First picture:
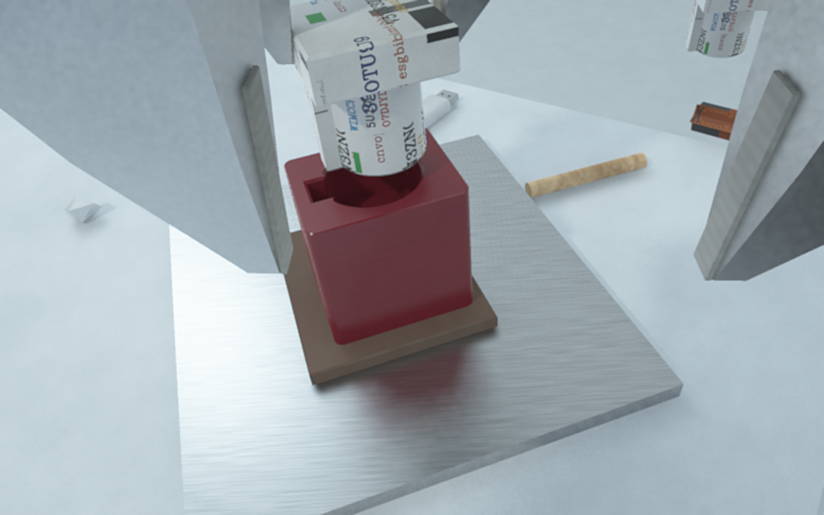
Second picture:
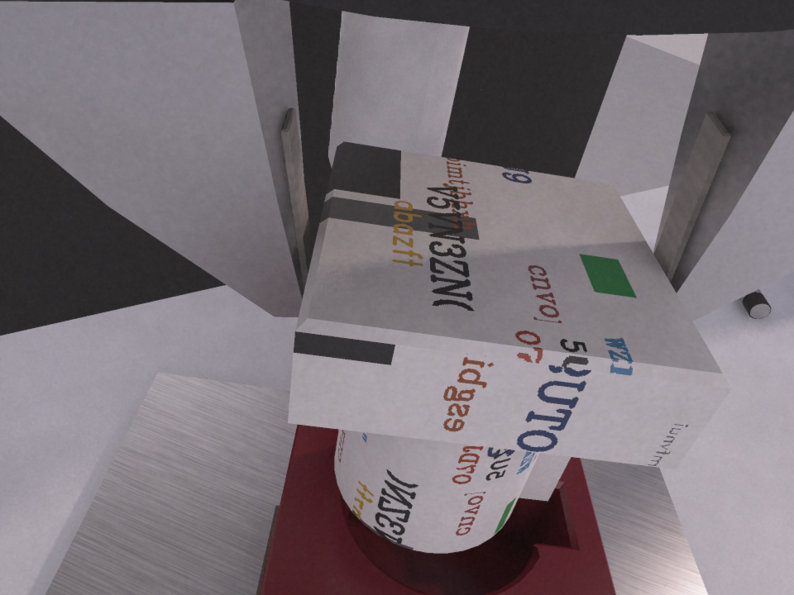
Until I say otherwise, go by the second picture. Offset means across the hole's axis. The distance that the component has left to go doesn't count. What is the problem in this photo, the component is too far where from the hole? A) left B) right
A

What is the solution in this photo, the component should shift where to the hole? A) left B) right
B

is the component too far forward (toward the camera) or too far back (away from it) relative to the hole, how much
too far forward, 2.1 mm
